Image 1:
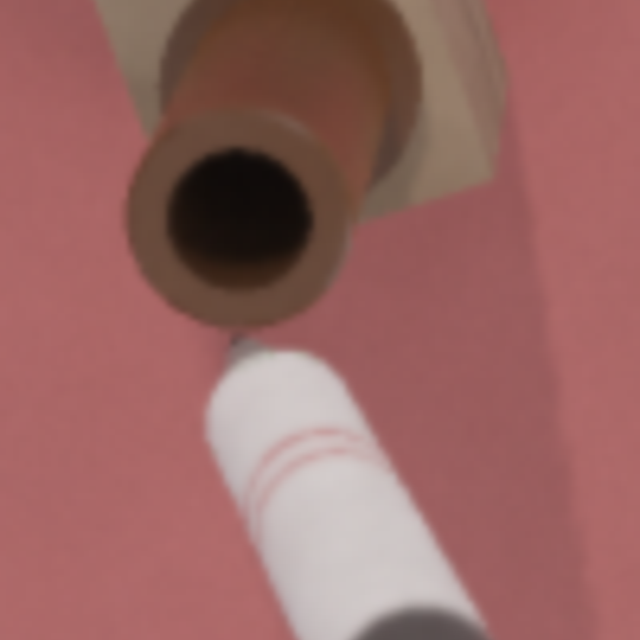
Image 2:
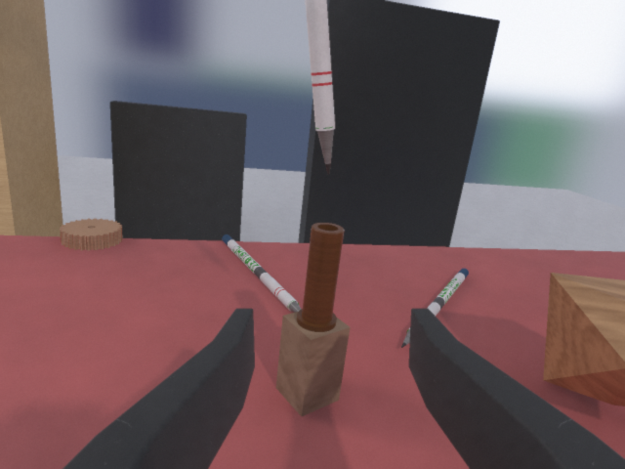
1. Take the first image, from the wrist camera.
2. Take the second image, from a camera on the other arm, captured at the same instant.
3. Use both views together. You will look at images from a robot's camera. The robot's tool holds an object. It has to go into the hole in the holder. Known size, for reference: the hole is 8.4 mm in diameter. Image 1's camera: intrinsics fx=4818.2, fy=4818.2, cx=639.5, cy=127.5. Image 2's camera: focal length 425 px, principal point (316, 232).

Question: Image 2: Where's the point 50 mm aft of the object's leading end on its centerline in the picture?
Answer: (318, 30)

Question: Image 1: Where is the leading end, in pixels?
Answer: (237, 340)

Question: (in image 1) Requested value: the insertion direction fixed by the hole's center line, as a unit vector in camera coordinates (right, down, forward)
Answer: [0.00, -0.19, 0.98]

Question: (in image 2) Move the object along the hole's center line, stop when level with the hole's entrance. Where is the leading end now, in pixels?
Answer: (322, 225)

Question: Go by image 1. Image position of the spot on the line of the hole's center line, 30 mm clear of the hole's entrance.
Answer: (190, 345)

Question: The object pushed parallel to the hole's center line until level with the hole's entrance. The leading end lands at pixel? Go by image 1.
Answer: (267, 253)

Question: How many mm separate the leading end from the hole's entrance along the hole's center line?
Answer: 21.0 mm

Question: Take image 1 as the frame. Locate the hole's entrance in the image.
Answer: (239, 219)

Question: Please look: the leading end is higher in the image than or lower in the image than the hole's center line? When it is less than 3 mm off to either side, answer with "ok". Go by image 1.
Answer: ok

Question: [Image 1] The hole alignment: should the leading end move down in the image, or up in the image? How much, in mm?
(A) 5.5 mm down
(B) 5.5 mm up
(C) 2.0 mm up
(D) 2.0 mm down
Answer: C

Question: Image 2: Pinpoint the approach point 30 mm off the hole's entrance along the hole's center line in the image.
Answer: (337, 151)

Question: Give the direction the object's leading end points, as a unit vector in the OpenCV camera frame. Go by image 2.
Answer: [0.08, 0.92, 0.38]

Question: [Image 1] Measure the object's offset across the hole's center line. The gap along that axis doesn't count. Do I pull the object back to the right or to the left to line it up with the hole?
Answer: left

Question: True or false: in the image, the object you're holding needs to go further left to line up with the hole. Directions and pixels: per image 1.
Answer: True

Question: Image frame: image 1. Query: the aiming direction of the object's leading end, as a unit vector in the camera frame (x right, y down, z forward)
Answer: [-0.20, -0.19, 0.96]

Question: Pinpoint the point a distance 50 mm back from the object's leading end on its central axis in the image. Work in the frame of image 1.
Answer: (379, 614)

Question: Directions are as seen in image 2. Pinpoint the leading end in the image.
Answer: (328, 174)

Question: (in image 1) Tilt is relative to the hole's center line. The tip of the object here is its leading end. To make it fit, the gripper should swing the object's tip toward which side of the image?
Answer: Right

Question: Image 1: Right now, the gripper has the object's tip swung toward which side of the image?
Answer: Left

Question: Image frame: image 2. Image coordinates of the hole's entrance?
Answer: (327, 227)
